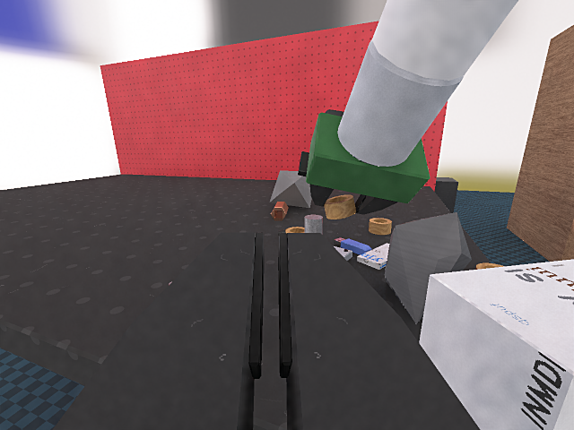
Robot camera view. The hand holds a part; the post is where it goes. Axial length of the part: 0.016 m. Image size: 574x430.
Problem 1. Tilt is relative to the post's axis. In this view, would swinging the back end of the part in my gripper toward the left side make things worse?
Yes

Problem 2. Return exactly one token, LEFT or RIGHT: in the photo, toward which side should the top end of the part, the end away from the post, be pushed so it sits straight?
RIGHT

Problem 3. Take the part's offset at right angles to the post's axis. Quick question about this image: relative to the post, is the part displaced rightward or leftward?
It's displaced rightward.

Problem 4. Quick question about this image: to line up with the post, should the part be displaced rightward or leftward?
It should be displaced leftward.

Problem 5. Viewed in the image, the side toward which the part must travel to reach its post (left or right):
Left
